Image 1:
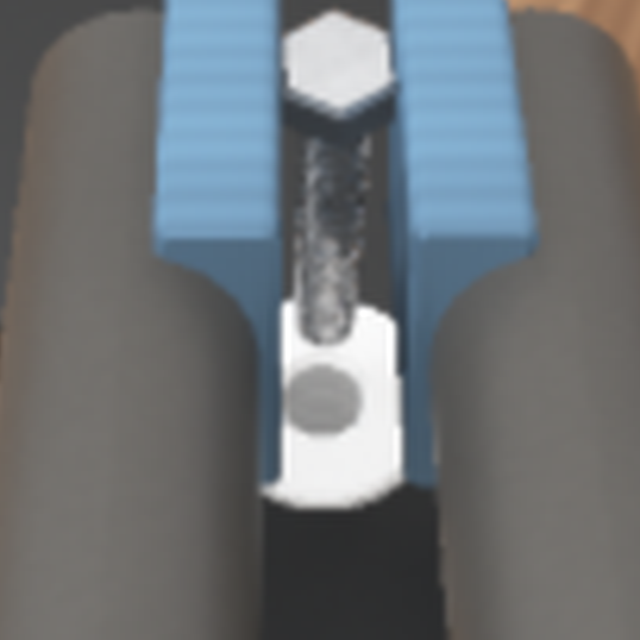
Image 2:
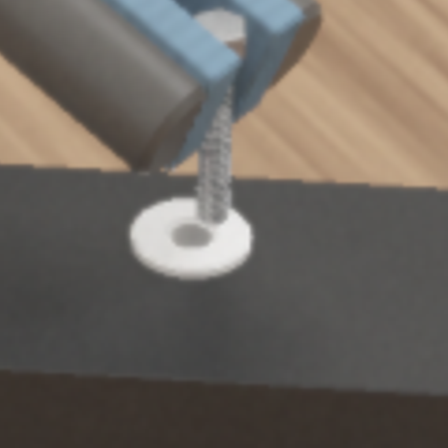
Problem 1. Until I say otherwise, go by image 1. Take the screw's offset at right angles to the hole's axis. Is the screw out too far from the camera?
Yes

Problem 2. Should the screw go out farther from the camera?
No
